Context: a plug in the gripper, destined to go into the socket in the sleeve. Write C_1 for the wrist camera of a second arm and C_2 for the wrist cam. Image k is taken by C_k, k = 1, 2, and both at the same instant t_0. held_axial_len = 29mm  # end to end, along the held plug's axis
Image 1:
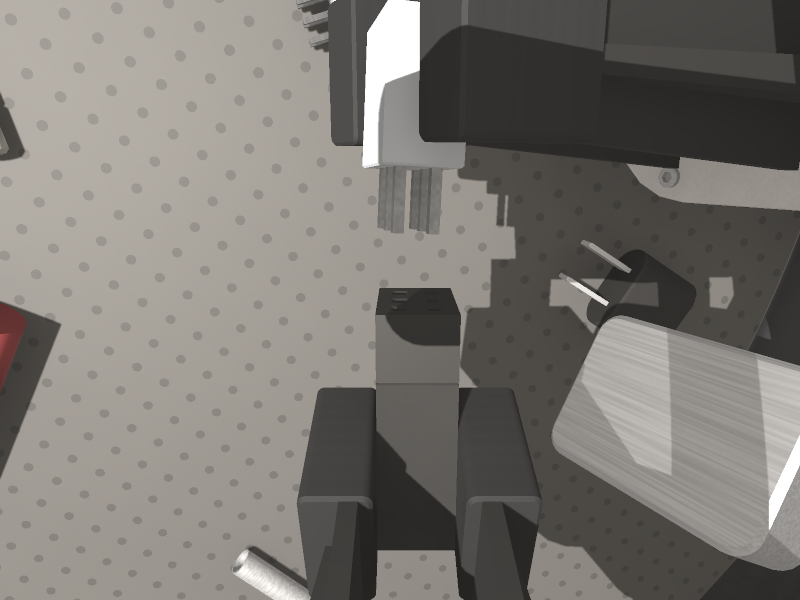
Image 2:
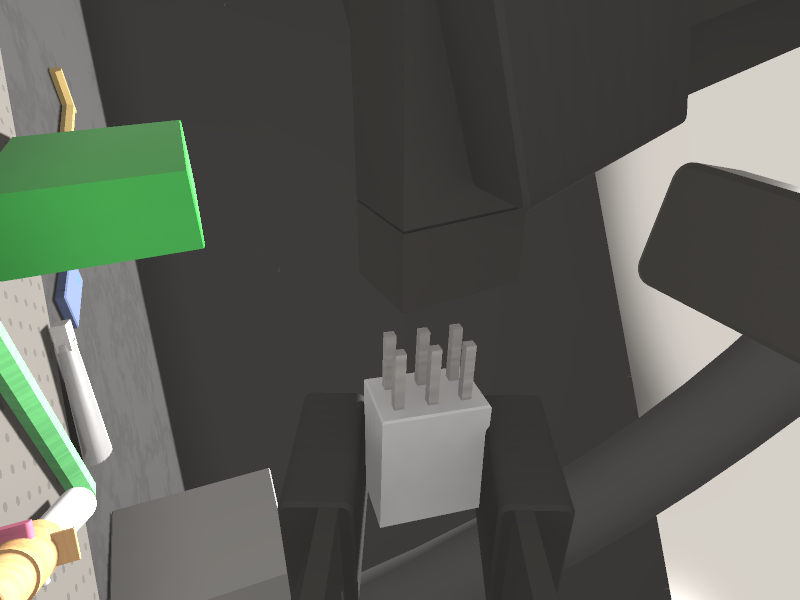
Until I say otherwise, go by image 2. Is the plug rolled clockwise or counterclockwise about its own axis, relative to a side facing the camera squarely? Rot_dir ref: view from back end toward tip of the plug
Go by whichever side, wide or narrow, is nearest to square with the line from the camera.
Clockwise

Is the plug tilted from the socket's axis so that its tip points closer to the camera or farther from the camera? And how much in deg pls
Farther, 4 degrees

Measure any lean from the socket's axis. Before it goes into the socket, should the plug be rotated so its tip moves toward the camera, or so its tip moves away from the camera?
It should be rotated so its tip moves toward the camera.

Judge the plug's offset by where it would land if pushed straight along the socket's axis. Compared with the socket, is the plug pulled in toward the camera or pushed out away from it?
Pushed out

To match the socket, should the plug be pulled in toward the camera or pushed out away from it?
Pulled in

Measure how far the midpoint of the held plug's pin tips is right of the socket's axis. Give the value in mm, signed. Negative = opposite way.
-0.8

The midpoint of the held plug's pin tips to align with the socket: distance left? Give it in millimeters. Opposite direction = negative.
-0.8

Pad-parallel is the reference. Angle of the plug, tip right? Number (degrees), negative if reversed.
2

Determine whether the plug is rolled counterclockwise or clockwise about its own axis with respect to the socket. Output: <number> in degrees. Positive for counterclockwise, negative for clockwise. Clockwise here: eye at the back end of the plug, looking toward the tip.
13

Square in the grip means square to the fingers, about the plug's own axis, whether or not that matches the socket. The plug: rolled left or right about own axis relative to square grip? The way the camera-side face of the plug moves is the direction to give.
Right
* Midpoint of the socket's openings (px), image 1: (416,300)
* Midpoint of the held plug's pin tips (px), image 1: (406,230)
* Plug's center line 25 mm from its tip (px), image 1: (414,51)
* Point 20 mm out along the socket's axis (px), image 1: (417,165)
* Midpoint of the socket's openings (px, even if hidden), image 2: (437,276)
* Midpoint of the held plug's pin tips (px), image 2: (429,338)
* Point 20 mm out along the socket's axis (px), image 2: (433,397)
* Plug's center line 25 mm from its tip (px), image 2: (420,474)
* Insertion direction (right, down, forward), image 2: [0.00, -0.87, -0.50]
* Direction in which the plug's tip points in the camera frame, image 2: [0.03, -0.90, -0.44]
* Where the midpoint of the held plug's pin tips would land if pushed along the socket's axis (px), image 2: (431,272)
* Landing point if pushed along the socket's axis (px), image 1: (406,300)
